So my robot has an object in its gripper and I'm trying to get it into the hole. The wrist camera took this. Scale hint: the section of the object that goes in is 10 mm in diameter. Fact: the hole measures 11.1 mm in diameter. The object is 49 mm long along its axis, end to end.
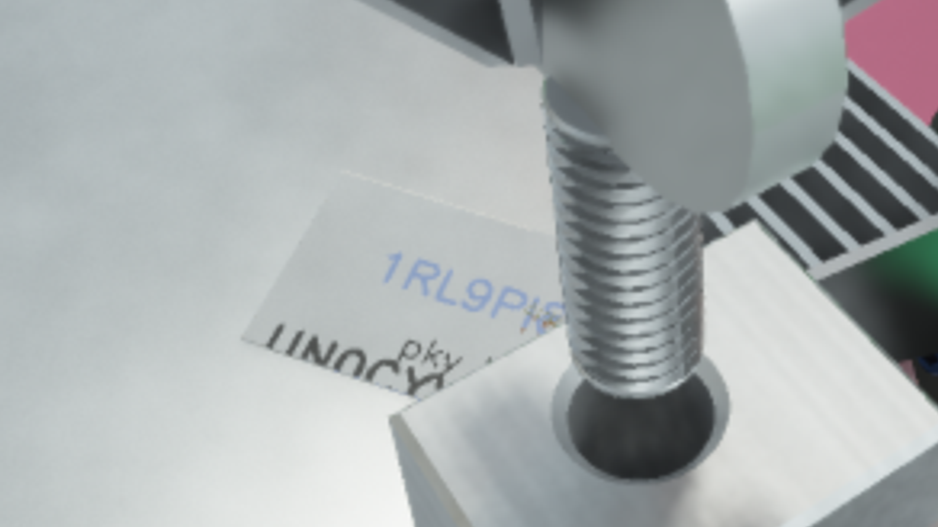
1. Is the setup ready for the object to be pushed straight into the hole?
Yes. It's lined up and straight, so guide it straight in.
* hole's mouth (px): (640, 406)
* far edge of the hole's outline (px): (637, 345)
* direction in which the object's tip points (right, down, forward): [0.03, 0.77, 0.64]
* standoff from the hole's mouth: 7.5 mm
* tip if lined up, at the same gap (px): (636, 343)
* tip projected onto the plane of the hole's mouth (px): (640, 407)
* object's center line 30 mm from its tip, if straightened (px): (618, 28)
